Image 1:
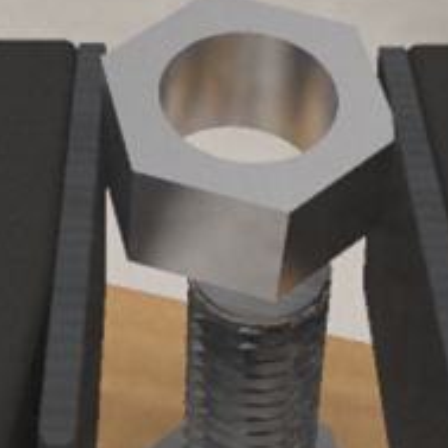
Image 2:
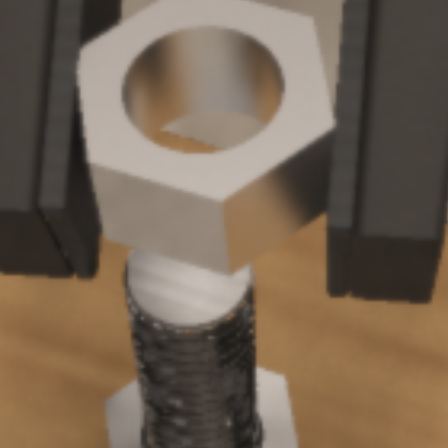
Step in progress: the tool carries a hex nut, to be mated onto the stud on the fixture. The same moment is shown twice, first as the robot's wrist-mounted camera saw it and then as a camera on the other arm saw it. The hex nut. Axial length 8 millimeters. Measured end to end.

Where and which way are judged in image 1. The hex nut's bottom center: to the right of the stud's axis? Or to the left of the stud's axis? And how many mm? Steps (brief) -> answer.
Bottom at (236,189), stud at (260,265)
Gap along the axis ≈ 9.6 mm
Pushed straight on, it lands at (232,290)
Its miss has a component of 26.7 px left
Scale that way ≈ 15.08 px/mm
Offset = 26.7 / 15.08 = 1.8 mm
Answer: 1.8 mm left

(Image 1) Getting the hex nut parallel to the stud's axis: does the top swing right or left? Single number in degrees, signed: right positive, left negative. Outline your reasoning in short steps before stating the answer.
Bottom at (236,189)
10 mm back along its center line: (250,77)
If it were straight, that would be at (242,72)
The difference has a component of 8.7 px right
At about 17.04 px/mm, that's 8.7 / 17.04 = 0.5 mm
Its top leans asin(0.5 / 10) = 3° that way, so its bottom points left
Answer: -3

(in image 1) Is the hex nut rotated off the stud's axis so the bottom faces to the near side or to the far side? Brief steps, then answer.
Bottom at (236,189)
10 mm back along its center line: (250,77)
If it were straight, that would be at (242,72)
The difference has a component of 4.9 px to the near side
At about 11.62 px/mm, that's 4.9 / 11.62 = 0.4 mm
Its top leans asin(0.4 / 10) = 2° that way, so its bottom points to the far side
Answer: Far side

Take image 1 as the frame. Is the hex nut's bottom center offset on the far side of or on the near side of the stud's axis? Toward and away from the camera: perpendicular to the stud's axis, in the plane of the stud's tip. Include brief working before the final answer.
Image 1: bottom at (236,189), stud at (260,265)
Image 2: bottom at (212,171), stud at (188,272)
Let g be the gap along the axis, d the offset away from image 1's camera, and s the offset to the right in image 1
s ≈ -1.8 mm
In image 1 it looks 4.6 mm out along the axis: 0.67 g + 0.75 d + 0.01 s = 4.6
In image 2 it looks 6.8 mm out along the axis: 0.54 g - 0.82 d + 0.2 s = 6.8
Solving: g = 9.6 mm, d = -2.4 mm
Answer: Near side
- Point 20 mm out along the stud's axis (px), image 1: (274,41)
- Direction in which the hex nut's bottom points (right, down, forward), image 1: [-0.06, 0.64, 0.76]
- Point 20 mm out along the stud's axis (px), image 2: (174,101)
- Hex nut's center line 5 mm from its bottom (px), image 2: (207,123)
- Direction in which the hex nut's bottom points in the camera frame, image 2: [0.05, 0.44, 0.90]
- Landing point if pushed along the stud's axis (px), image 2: (217,248)

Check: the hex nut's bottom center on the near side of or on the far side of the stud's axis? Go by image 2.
Far side

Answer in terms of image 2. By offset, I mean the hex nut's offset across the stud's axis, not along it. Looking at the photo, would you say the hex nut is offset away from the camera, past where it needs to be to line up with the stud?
Yes
